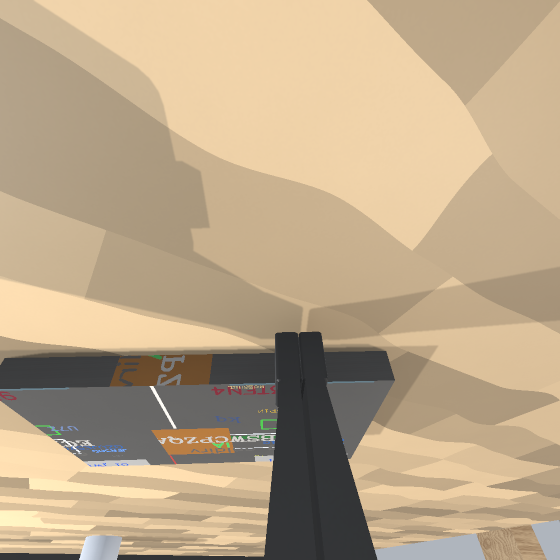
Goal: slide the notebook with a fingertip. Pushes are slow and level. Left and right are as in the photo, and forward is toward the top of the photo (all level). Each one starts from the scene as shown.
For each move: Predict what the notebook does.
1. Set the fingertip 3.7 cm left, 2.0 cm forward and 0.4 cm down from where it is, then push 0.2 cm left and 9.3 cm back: It slides along with almost no turn.
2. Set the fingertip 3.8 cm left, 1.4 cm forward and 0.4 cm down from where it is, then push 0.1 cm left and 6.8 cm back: It slides along with almost no turn.
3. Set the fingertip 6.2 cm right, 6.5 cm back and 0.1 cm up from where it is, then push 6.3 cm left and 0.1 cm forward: It slides along with almost no turn.
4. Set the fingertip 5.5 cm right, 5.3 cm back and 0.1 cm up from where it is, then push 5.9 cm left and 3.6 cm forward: It slides, and turns counterclockwise by about 25° (seen from above).
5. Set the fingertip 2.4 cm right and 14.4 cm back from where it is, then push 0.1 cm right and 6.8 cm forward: It slides, and turns counterclockwise by about 20° (seen from above).
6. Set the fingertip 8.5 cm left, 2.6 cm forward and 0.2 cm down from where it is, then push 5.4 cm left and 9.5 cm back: It slides, and turns counterclockwise by about 30° (seen from above).
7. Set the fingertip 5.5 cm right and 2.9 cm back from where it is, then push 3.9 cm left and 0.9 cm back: It slides along with almost no turn.
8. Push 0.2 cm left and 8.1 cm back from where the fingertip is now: It slides, and turns clockwise by about 35° (seen from above).
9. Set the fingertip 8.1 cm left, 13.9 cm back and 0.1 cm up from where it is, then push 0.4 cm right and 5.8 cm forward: It slides, and turns clockwise by about 15° (seen from above).
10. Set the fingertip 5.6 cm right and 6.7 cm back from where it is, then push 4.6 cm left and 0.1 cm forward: It slides along with almost no turn.
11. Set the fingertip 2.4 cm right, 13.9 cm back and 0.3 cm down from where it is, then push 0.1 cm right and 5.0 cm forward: It slides, and turns counterclockwise by about 15° (seen from above).
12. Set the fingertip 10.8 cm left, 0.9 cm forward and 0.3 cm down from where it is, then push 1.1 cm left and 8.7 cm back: It slides, and turns counterclockwise by about 35° (seen from above).
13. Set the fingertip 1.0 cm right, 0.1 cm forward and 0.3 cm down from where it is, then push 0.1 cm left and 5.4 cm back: It slides, and turns clockwise by about 20° (seen from above).
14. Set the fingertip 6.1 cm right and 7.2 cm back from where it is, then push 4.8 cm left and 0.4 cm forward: It slides along with almost no turn.
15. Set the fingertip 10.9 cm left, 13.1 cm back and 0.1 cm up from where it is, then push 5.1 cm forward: It slides, and turns clockwise by about 20° (seen from above).
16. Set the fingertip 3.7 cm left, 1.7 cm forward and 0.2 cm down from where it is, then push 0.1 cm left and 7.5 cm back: It slides along with almost no turn.
